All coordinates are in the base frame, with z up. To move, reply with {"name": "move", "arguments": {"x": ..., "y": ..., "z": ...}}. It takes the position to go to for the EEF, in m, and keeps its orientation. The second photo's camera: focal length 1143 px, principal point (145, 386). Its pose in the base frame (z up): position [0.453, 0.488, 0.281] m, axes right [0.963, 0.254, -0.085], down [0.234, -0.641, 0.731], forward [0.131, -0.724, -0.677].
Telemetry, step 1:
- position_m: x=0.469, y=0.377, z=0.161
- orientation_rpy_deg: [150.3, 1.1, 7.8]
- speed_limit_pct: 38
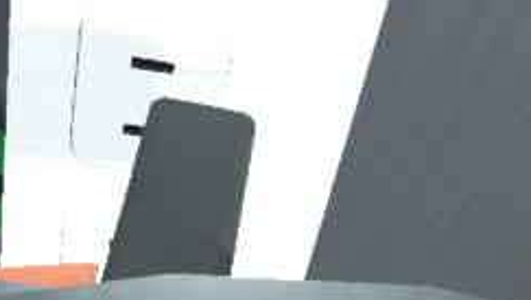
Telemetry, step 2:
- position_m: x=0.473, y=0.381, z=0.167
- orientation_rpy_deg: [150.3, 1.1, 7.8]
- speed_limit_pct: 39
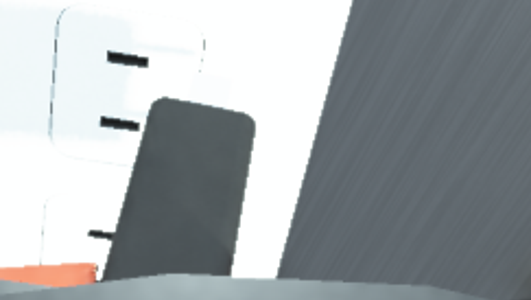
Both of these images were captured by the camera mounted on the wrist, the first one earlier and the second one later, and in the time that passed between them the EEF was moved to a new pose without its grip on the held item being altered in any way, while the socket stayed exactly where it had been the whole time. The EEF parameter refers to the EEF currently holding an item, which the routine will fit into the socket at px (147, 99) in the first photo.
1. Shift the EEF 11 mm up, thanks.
{"name": "move", "arguments": {"x": 0.473, "y": 0.381, "z": 0.178}}
